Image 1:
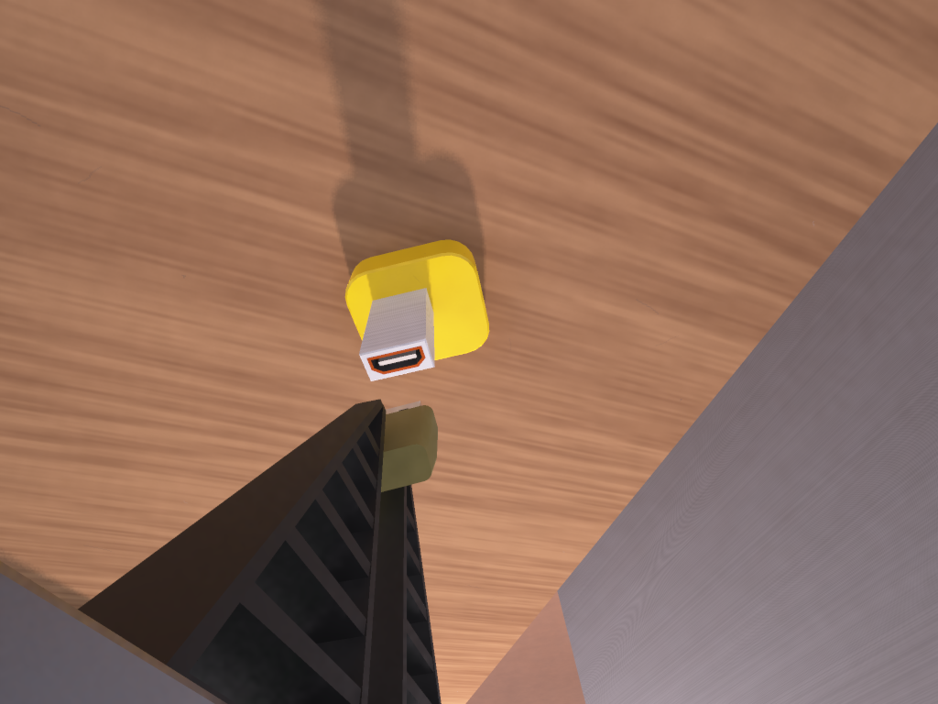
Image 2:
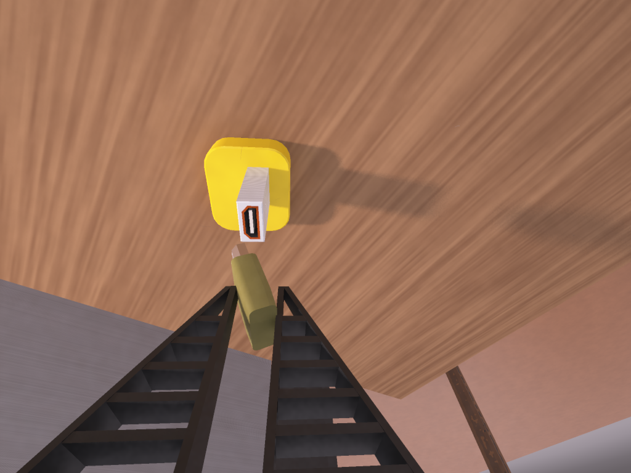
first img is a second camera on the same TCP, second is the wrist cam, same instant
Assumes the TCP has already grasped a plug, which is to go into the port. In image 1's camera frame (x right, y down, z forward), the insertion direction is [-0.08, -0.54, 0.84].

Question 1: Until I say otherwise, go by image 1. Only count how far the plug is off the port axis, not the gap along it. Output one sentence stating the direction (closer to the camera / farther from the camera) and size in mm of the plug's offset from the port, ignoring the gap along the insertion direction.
The plug is 1 mm farther from the camera.
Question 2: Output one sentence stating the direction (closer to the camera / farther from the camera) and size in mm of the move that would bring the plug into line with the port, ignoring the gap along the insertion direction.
Move it 1 mm closer to the camera.
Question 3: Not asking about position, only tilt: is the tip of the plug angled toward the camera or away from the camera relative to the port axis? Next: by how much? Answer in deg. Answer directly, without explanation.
away, 21°
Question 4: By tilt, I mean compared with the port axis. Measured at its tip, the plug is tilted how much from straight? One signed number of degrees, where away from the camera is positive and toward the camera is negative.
+21°
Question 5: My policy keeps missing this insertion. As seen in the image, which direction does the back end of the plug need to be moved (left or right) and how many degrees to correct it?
Right, 5 degrees
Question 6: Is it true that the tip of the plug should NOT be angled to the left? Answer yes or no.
no
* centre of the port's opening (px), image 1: [397, 361]
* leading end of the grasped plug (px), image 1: [395, 415]
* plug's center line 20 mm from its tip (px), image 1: [384, 450]
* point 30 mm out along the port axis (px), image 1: [389, 435]
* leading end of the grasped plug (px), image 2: [239, 259]
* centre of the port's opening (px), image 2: [251, 223]
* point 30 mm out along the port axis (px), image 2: [240, 274]
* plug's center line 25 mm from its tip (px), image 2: [259, 316]
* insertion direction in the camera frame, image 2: [-0.07, -0.59, 0.81]
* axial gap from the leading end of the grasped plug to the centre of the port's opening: 22 mm
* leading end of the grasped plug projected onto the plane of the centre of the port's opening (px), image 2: [247, 223]
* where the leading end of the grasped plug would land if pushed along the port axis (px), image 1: [400, 364]
